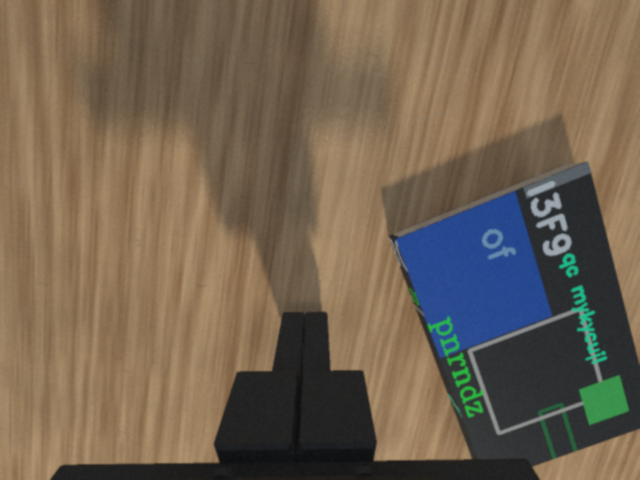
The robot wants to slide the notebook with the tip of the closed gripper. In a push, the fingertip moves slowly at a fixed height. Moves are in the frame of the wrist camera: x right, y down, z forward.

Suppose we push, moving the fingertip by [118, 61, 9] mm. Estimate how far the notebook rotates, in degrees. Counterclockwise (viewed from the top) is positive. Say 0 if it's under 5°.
26
